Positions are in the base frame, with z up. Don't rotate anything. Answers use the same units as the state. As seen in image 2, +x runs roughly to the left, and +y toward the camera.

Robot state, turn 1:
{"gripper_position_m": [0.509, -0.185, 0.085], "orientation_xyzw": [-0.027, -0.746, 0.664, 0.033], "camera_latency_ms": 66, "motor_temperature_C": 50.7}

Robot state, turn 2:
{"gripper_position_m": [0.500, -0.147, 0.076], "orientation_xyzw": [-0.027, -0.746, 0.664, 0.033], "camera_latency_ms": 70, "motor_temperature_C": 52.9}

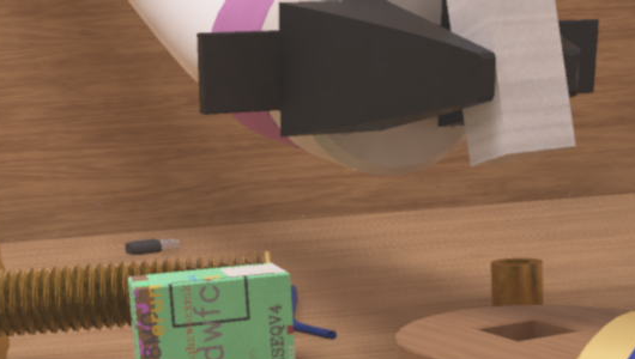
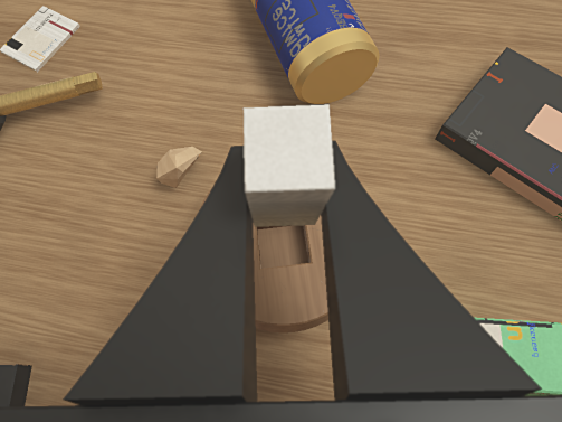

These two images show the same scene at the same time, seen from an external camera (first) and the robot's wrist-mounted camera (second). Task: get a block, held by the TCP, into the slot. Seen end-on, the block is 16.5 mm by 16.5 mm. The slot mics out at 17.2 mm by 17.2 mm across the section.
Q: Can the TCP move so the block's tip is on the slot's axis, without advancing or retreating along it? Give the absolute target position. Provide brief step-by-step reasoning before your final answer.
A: Now at [0.500, -0.147, 0.076]
Move by [0.001, 0.001, 0.000]
x: 0.500 + 0.001 = 0.501
y: -0.147 + 0.001 = -0.146
z: 0.076 + 0.000 = 0.076
Final answer: [0.501, -0.146, 0.076]
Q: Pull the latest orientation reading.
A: [-0.027, -0.746, 0.664, 0.033]
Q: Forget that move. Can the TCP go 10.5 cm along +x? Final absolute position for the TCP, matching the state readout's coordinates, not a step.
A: [0.605, -0.147, 0.076]
